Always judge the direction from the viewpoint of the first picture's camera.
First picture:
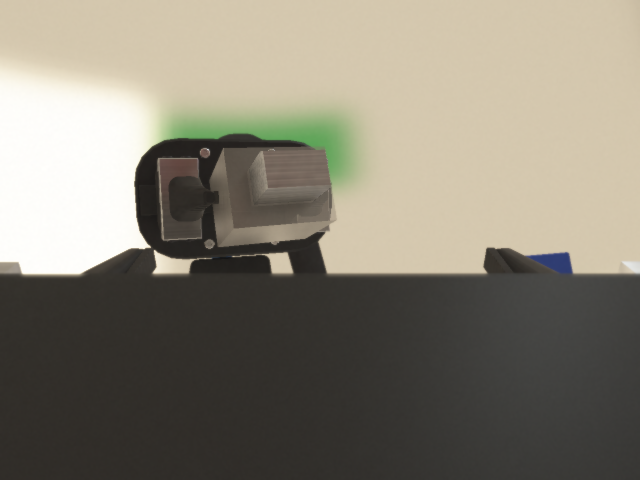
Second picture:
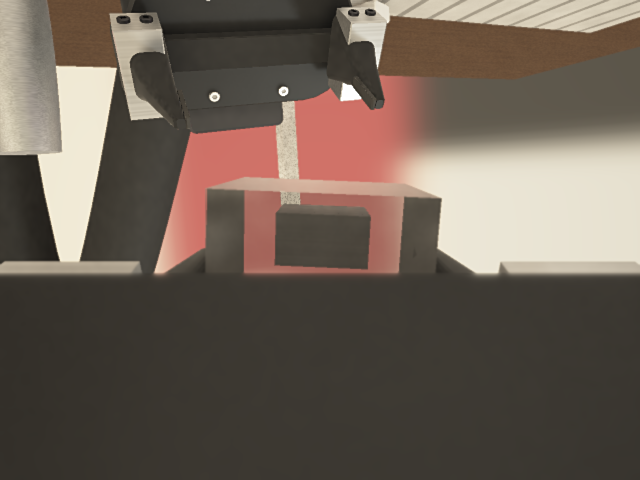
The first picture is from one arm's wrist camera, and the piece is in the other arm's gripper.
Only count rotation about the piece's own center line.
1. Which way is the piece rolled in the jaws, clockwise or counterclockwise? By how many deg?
Counterclockwise, 2 degrees
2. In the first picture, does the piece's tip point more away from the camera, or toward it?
Toward
